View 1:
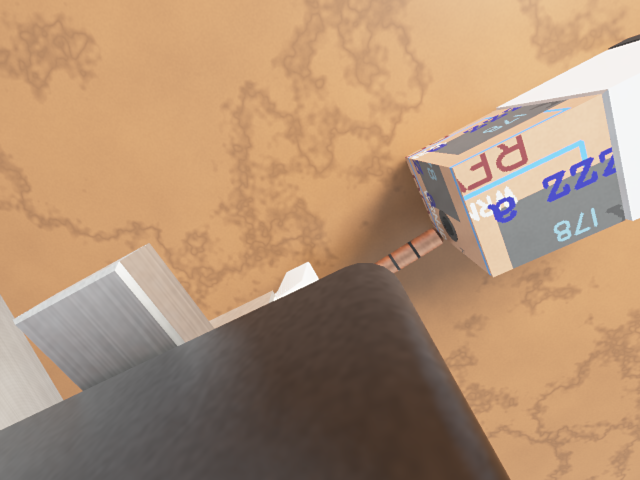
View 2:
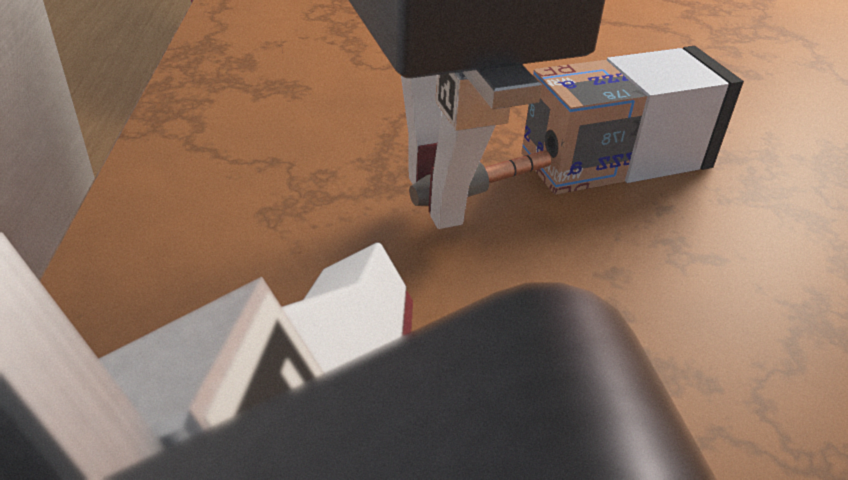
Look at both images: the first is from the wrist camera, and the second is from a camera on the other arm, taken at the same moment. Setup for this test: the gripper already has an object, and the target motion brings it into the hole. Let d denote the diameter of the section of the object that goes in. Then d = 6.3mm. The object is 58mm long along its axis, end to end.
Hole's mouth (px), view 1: (448, 225)
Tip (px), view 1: (439, 234)
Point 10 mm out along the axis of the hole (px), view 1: (417, 240)
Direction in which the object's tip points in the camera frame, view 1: [0.81, -0.55, -0.20]
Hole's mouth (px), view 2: (551, 143)
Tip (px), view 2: (548, 157)
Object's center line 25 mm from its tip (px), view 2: (492, 173)
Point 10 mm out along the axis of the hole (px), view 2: (528, 147)
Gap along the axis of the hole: 2.4 mm
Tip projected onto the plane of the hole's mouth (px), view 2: (553, 156)
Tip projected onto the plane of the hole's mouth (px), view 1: (446, 230)
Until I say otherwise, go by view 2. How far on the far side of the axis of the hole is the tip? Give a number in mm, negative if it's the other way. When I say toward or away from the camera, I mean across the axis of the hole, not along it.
-0.2
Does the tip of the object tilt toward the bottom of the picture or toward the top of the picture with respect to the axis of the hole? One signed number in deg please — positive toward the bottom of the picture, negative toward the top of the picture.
-5
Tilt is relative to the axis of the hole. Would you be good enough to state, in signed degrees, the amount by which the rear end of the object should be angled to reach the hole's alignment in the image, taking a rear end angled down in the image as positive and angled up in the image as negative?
-5°
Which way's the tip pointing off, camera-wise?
Away from the camera.
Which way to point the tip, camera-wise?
Toward the camera.
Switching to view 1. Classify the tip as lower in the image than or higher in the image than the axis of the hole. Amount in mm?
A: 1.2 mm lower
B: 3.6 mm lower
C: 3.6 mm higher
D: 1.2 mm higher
A
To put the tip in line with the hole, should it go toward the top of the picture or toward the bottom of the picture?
Up
